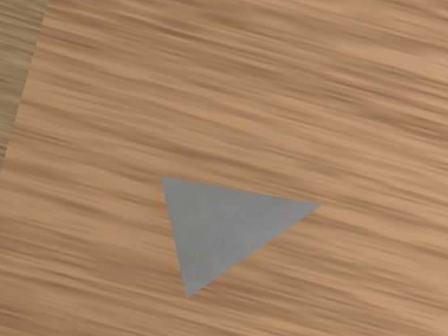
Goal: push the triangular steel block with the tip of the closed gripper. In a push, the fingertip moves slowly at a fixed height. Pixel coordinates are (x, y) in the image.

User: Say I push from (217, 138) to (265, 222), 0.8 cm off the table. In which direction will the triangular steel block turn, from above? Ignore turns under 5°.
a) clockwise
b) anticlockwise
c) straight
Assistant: a
